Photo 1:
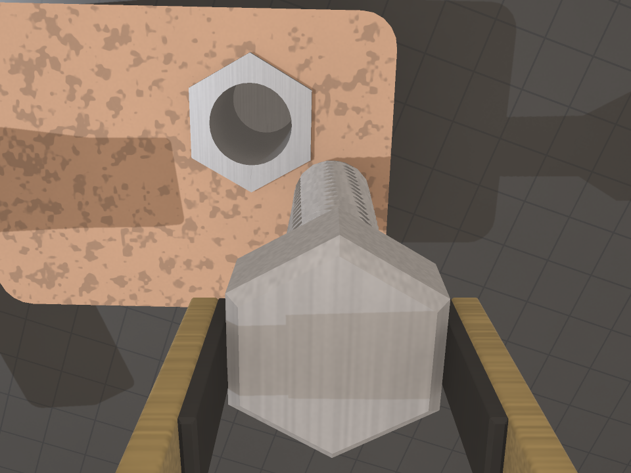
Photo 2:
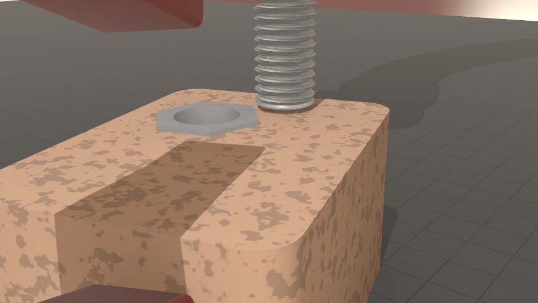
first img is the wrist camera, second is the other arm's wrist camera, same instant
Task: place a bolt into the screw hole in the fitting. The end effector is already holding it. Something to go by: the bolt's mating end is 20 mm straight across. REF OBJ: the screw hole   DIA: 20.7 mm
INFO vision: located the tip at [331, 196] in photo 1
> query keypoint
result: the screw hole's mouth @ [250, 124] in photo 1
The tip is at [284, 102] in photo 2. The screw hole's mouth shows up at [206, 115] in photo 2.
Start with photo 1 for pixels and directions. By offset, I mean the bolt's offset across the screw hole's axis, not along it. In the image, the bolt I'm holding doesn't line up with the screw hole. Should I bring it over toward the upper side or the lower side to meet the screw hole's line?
upper
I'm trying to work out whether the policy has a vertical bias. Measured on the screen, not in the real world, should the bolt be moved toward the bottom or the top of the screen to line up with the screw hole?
Top
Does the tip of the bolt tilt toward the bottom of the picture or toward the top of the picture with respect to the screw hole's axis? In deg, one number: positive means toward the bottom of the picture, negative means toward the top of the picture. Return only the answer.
-1
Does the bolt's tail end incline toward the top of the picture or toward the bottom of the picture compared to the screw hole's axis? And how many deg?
Down, 1°
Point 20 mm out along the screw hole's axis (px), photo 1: [241, 139]
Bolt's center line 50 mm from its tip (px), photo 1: [333, 269]
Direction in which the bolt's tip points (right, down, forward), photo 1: [0.02, -0.33, 0.94]
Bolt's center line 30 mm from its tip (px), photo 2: [285, 9]
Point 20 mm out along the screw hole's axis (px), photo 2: [203, 50]
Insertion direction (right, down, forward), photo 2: [0.01, 0.94, 0.34]
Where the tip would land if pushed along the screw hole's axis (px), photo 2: [284, 103]
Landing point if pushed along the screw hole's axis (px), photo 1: [331, 196]
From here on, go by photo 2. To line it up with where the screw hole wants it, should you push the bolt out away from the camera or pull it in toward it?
Pull in
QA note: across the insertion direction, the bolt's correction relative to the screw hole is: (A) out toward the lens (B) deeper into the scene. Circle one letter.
A
